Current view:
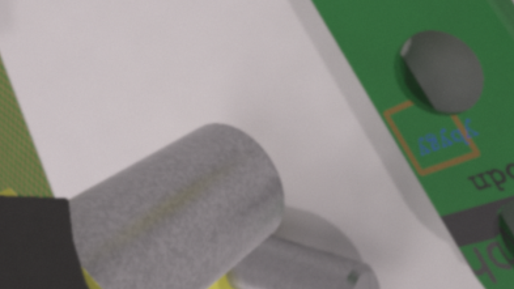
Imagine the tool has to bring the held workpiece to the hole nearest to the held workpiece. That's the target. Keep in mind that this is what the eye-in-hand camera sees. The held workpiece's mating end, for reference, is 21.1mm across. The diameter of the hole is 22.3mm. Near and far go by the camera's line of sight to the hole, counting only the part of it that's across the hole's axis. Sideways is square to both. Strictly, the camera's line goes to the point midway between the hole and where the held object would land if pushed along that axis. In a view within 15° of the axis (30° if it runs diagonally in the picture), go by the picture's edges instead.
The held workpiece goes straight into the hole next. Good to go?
No. Swing the held workpiece's tail end 4° toward the top of the picture and 3° to the far side, pivoting on its tip. Move the held workpiece 1 mm toward the bottom of the picture. Then slide it straight in.

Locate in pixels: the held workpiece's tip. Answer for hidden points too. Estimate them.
[236, 177]

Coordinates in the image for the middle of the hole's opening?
[436, 73]

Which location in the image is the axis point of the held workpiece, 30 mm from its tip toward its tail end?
[119, 258]

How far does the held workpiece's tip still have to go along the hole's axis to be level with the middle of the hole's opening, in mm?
79 mm

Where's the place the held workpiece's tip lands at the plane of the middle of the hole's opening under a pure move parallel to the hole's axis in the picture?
[432, 70]

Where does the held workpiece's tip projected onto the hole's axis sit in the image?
[240, 181]

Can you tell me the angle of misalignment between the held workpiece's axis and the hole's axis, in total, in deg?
5°
